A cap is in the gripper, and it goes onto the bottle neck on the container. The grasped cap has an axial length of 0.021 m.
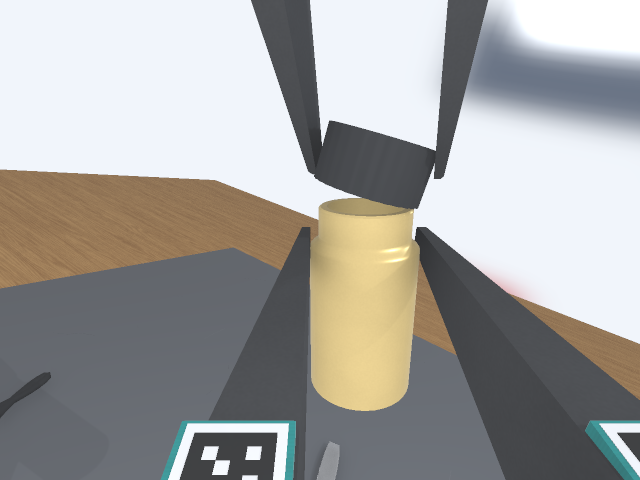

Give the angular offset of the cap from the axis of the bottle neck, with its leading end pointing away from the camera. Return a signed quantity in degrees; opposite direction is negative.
-2
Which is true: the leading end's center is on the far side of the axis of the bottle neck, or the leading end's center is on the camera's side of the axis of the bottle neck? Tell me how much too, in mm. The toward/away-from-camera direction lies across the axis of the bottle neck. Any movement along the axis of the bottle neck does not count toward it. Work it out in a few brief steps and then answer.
Leading end at (365, 191), bottle neck at (365, 205)
Gap along the axis ≈ 5.8 mm
Pushed straight on, it lands at (365, 205)
Its miss has a component of 0.0 px towards the camera
Scale that way ≈ 0.52 px/mm
Offset = 0.0 / 0.52 = 0.0 mm
Answer: 0.0 mm
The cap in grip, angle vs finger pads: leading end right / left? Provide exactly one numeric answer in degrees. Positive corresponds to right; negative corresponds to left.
-15
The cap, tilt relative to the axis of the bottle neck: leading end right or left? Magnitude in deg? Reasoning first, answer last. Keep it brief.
Leading end at (365, 191)
20 mm back along its center line: (382, 138)
If it were straight, that would be at (367, 136)
The difference has a component of 14.9 px right
At about 2.77 px/mm, that's 14.9 / 2.77 = 5.4 mm
Its back end leans asin(5.4 / 20) = 16° that way, so its leading end points left
Answer: 16 degrees left
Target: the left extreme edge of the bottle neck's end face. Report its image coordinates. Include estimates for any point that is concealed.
(320, 204)
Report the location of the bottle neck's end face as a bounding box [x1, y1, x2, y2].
[320, 197, 411, 216]
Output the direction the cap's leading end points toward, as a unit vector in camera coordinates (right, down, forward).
[-0.27, 0.92, 0.29]
